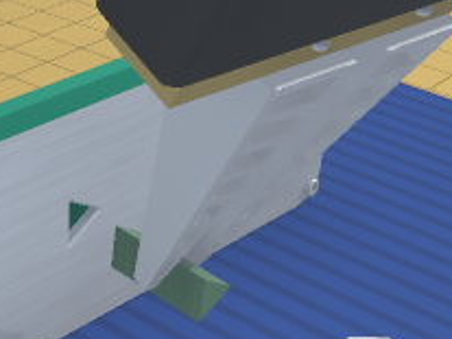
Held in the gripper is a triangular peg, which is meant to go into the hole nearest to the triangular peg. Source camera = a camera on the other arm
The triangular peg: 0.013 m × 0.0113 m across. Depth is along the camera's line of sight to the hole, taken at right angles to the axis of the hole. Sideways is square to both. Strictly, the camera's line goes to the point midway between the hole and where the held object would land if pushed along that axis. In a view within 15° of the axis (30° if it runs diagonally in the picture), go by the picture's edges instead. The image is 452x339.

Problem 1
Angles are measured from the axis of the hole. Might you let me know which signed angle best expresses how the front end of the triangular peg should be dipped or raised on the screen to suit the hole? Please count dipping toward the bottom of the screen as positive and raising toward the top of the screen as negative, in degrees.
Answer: +3°
